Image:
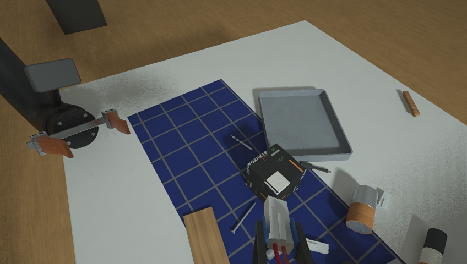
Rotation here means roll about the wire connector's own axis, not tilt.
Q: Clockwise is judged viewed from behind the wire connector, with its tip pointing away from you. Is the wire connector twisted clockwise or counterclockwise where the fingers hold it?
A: Clockwise
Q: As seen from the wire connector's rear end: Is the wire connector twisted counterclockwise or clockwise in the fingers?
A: Clockwise
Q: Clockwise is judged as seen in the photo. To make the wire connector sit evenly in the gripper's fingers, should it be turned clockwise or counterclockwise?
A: Counterclockwise
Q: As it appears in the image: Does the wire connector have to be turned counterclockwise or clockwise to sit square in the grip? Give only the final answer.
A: Counterclockwise
